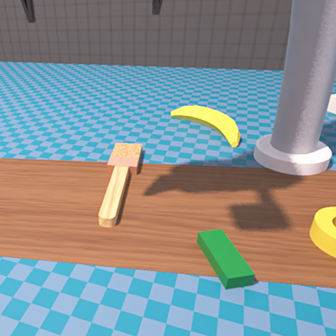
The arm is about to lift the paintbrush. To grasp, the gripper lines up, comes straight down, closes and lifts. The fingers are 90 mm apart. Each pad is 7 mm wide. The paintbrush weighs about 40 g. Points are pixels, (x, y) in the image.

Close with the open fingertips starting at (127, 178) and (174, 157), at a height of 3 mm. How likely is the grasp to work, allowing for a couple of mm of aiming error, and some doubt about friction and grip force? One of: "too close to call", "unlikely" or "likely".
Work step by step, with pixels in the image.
Way in: a finger hits the paintbrush at (126, 174).
Answer: unlikely
